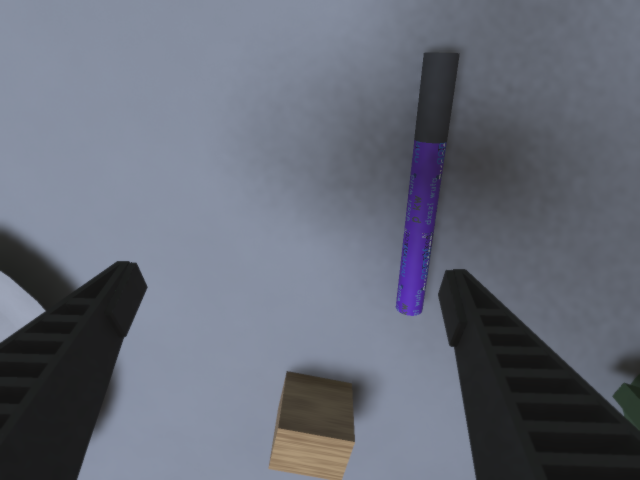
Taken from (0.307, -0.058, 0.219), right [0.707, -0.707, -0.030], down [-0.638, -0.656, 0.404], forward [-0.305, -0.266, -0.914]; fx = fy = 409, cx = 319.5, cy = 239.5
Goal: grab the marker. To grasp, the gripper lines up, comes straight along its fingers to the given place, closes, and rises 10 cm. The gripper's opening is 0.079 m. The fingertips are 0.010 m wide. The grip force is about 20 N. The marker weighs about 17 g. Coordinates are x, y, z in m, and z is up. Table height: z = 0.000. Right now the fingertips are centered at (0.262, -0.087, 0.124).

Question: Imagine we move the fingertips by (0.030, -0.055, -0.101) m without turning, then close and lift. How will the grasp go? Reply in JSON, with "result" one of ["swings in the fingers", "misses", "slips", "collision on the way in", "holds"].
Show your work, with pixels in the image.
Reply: Open fingertips: (351, 211) and (509, 214)
Their height above the table: 0.023 m
Way in: clear.
Between the pads: nothing. They close 0.006 m short of it.
Answer: {"result": "misses"}

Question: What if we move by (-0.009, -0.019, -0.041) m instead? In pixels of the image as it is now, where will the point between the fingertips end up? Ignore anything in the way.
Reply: (322, 270)

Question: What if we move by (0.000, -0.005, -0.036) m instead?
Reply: (310, 235)

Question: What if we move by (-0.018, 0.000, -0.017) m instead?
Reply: (257, 286)

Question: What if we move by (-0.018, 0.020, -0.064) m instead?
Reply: (241, 197)

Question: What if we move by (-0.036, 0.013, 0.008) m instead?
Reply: (161, 344)

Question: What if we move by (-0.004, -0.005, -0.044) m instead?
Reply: (303, 235)

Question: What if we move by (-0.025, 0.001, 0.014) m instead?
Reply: (216, 364)

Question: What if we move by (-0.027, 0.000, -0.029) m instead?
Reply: (246, 283)
